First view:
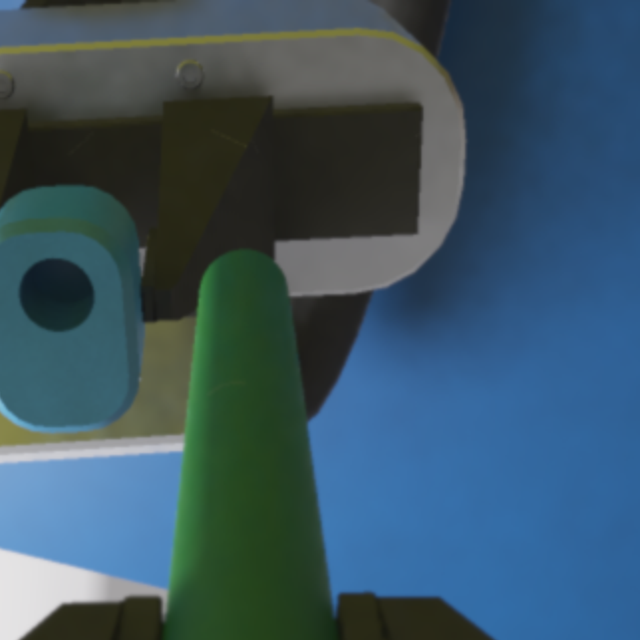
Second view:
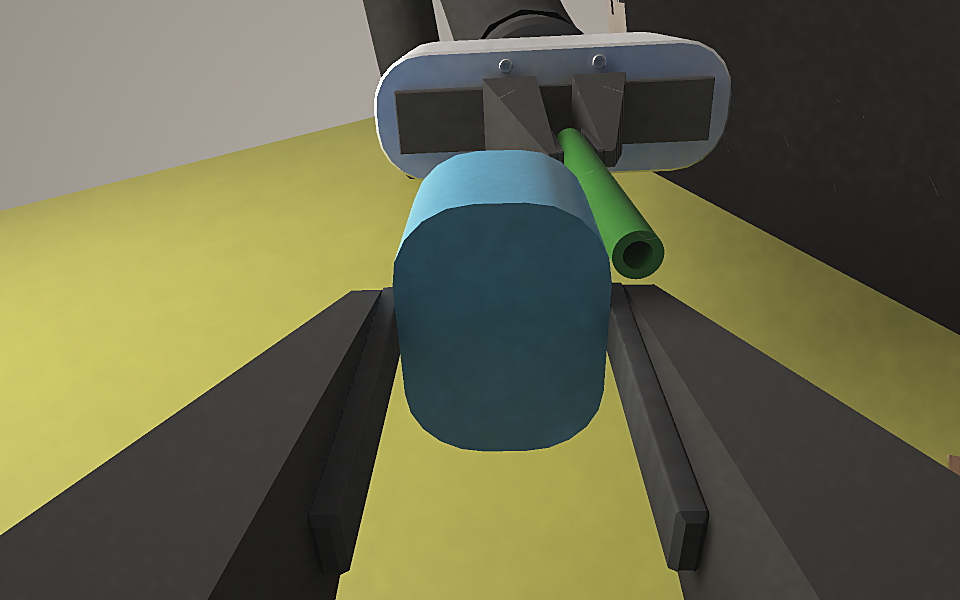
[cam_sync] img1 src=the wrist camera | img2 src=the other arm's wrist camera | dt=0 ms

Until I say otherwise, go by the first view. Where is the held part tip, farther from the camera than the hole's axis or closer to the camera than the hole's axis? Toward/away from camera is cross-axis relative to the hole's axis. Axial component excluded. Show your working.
Tip at (244, 294), hole at (56, 295)
Gap along the axis ≈ 28.5 mm
Pushed straight in, it lands at (237, 220)
Its miss has a component of 102.6 px closer to the camera
Scale that way ≈ 8.07 px/mm
Offset = 102.6 / 8.07 = 12.7 mm
So: Closer
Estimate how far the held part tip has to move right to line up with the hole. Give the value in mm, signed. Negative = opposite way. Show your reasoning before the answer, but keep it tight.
Tip at (244, 294), hole at (56, 295)
Gap along the axis ≈ 28.5 mm
Pushed straight in, it lands at (237, 220)
Its miss has a component of 168.7 px right
Scale that way ≈ 8.17 px/mm
Offset = 168.7 / 8.17 = 20.6 mm
So: -20.6
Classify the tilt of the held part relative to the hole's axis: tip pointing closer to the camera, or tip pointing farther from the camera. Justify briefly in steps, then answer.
Tip at (244, 294)
50 mm back along its center line: (247, 486)
If it were straight, that would be at (264, 526)
The difference has a component of 36.8 px closer to the camera
At about 13.57 px/mm, that's 36.8 / 13.57 = 2.7 mm
Its rear end leans asin(2.7 / 50) = 3° that way, so its tip points farther from the camera
So: Farther
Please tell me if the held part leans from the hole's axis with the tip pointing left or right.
Right
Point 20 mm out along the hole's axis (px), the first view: (38, 351)
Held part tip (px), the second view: (638, 255)
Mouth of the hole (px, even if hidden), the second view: (506, 296)
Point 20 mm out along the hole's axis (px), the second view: (504, 234)
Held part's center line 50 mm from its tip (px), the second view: (591, 179)
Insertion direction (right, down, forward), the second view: [-0.02, 0.48, -0.88]
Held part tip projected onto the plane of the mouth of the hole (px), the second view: (681, 347)
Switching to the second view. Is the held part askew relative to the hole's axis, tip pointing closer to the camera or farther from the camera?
Closer
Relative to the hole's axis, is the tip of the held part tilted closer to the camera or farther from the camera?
Closer
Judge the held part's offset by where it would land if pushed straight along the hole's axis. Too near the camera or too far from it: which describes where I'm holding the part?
Too far from it.
